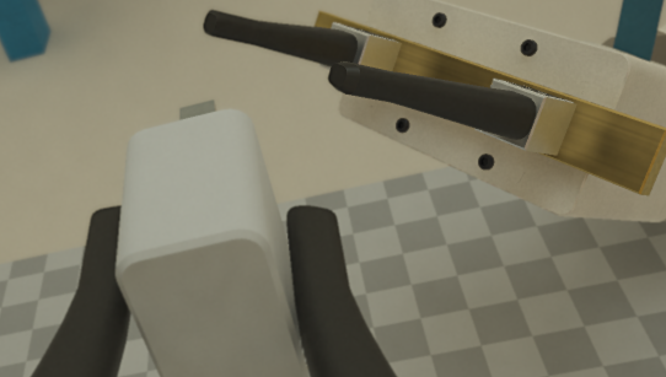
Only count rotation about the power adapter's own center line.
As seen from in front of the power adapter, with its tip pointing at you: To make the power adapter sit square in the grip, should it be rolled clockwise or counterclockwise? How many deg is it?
counterclockwise, 15°
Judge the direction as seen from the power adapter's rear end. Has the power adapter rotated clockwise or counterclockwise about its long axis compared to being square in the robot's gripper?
counterclockwise
